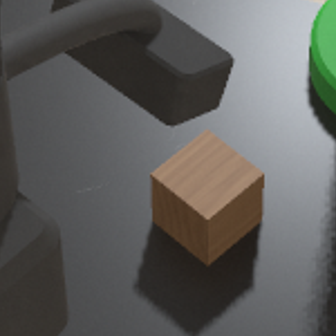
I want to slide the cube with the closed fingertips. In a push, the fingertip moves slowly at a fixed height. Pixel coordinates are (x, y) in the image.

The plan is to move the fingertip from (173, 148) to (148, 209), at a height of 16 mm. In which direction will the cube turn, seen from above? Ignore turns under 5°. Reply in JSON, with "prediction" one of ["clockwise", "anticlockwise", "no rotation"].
{"prediction": "anticlockwise"}
